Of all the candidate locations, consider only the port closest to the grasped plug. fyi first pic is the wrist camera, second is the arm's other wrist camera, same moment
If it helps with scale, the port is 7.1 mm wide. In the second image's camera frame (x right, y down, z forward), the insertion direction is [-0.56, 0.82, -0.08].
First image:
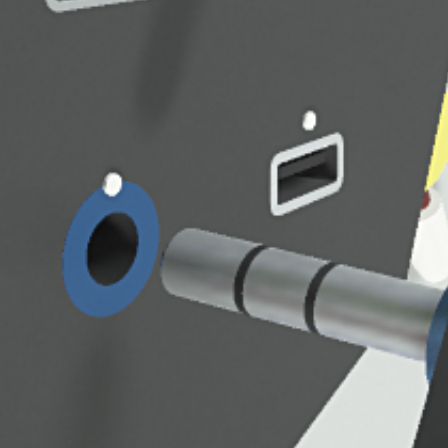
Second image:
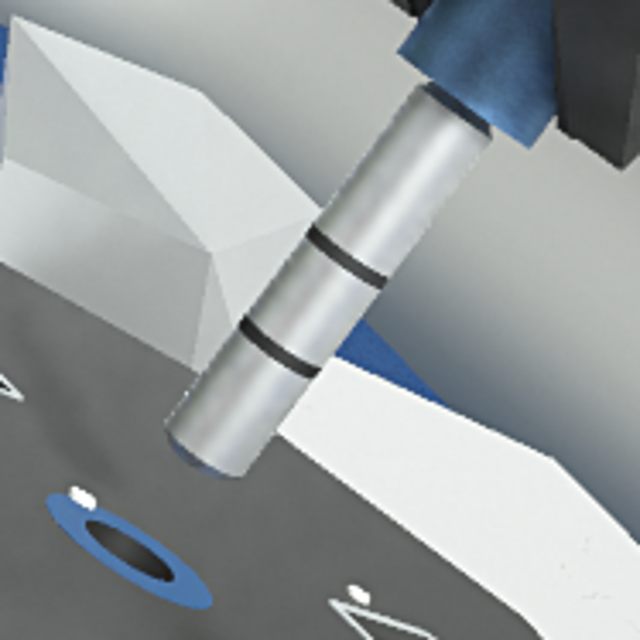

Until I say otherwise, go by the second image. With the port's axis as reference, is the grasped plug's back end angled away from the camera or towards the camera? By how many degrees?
2° towards
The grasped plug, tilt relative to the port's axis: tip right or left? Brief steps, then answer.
Tip at (195, 459)
30 mm back along its center line: (463, 100)
If it were straight, that would be at (452, 92)
The difference has a component of 13.5 px right
At about 14.76 px/mm, that's 13.5 / 14.76 = 0.9 mm
Its back end leans asin(0.9 / 30) = 2° that way, so its tip points left
=> left
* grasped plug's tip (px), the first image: (176, 259)
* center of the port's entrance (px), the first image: (112, 248)
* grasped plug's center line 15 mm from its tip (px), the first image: (310, 294)
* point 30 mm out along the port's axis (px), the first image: (384, 301)
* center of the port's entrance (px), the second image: (129, 551)
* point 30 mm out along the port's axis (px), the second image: (388, 180)
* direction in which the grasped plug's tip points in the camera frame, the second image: [-0.59, 0.80, -0.04]
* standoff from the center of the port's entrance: 7.3 mm
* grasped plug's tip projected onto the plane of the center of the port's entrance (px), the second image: (131, 551)
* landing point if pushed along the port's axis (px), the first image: (114, 247)
